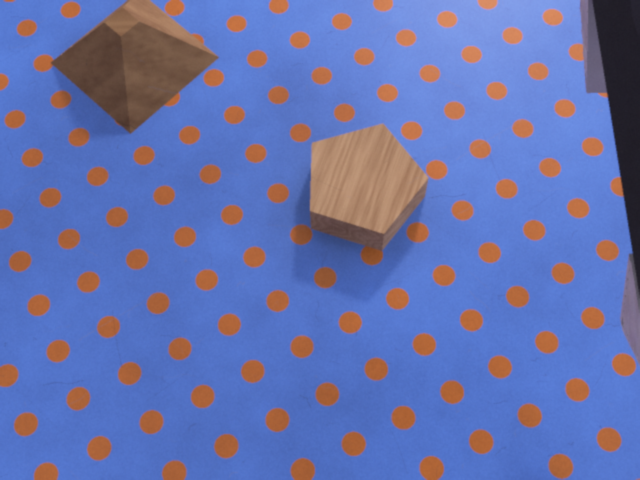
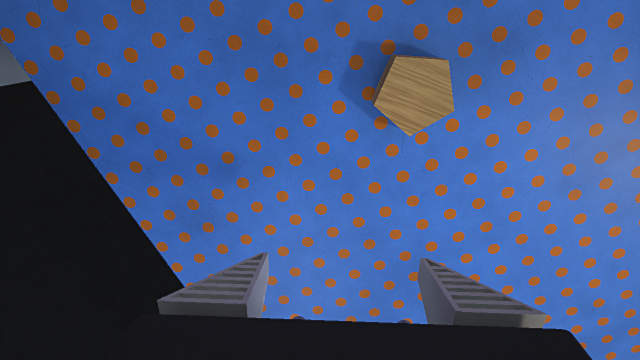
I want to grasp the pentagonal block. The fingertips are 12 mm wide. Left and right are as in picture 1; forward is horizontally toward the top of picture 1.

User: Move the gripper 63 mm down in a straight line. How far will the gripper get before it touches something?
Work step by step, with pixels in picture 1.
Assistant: Path of the gripper's tip: [623, 199] to [572, 278]
Height above the table: 70 mm to 7 mm
Nothing is in the way.
Answer: All the way
